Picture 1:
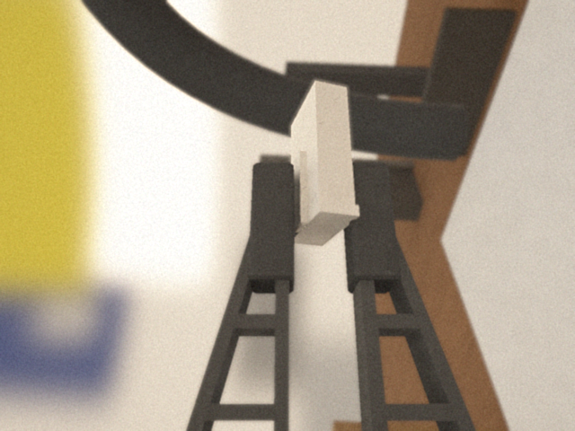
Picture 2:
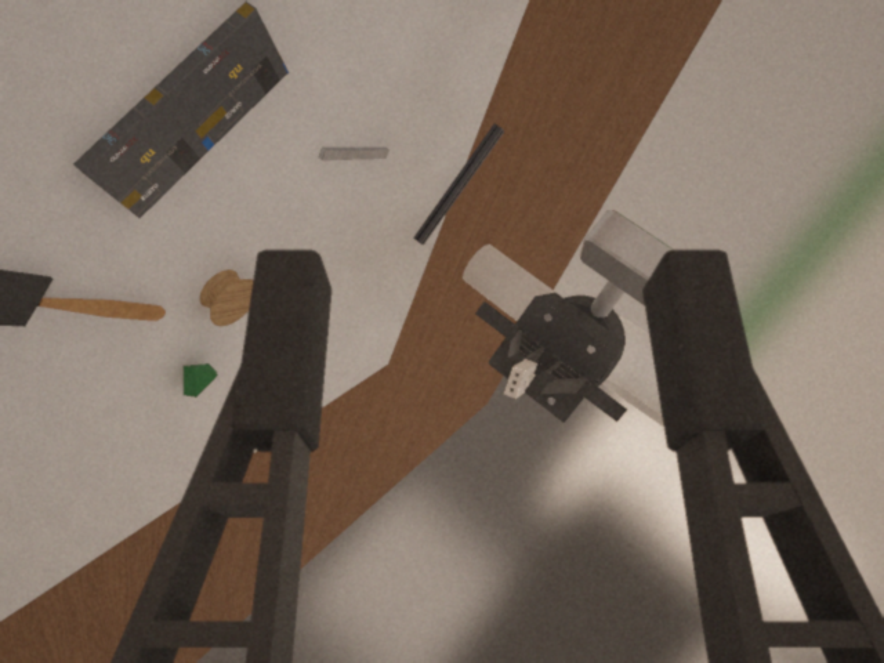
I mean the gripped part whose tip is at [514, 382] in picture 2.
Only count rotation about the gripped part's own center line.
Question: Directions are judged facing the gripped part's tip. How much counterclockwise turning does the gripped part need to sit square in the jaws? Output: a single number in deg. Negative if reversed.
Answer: -17
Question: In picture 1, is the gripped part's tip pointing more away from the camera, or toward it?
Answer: Away
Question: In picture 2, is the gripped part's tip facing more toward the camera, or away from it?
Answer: Toward
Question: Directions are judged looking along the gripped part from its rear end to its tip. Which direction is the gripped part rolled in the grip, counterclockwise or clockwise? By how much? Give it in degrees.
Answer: Clockwise, 17 degrees
